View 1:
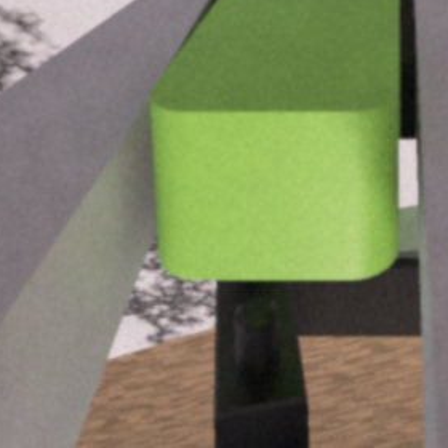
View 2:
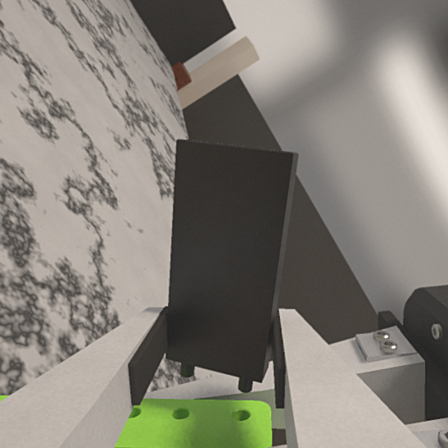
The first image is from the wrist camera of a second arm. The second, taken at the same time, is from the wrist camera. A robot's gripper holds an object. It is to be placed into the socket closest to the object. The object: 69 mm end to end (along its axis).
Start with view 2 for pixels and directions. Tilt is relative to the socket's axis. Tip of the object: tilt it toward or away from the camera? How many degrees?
Toward, 2°

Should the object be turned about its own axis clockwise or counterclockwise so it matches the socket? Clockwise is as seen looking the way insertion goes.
Counterclockwise

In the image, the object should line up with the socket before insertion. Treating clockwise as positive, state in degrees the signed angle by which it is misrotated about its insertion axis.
+13°

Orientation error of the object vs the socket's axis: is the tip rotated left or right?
Left

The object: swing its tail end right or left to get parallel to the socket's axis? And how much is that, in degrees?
Left, 6 deg

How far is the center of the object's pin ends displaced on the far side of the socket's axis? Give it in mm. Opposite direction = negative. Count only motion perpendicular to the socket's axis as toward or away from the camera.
+1

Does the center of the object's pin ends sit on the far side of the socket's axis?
Yes

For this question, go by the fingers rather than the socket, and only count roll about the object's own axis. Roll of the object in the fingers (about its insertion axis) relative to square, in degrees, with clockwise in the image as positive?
13°

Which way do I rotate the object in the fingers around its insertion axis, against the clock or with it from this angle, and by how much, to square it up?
Against the clock, 13°
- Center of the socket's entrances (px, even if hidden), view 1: (265, 166)
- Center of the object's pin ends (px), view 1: (252, 256)
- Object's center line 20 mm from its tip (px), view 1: (259, 424)
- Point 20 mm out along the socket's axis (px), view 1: (269, 323)
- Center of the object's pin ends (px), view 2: (215, 382)
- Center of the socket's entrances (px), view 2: (211, 413)
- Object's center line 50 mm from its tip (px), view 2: (230, 221)
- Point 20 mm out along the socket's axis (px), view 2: (209, 355)
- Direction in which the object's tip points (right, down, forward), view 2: [-0.11, 0.95, 0.30]
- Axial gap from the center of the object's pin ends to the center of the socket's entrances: 10 mm
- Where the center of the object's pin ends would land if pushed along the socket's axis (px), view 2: (216, 411)
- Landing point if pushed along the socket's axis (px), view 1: (249, 173)
